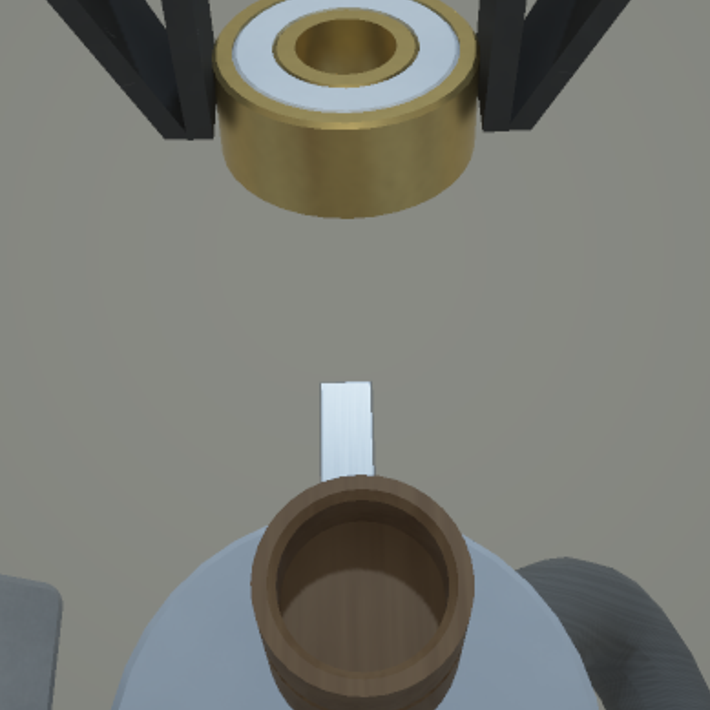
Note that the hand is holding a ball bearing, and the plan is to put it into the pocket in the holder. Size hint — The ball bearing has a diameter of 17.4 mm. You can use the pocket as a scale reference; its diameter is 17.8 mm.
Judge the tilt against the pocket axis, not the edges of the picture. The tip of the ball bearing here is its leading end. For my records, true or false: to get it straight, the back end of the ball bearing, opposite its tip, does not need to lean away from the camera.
True

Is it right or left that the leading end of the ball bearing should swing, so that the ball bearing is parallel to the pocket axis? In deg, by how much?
0 degrees

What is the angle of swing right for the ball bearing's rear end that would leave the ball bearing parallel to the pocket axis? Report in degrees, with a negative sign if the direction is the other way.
0

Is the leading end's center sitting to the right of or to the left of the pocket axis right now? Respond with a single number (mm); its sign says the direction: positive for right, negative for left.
0

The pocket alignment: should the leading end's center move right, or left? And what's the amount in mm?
0 mm

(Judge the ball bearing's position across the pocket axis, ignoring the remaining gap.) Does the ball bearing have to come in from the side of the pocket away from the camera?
Yes

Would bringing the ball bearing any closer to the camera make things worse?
No
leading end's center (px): [347, 136]
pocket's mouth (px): [362, 580]
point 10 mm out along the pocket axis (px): [361, 547]
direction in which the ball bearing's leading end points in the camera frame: [0.02, 0.74, 0.67]
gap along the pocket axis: 55 mm
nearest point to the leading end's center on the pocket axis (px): [356, 307]
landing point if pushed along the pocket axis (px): [356, 455]
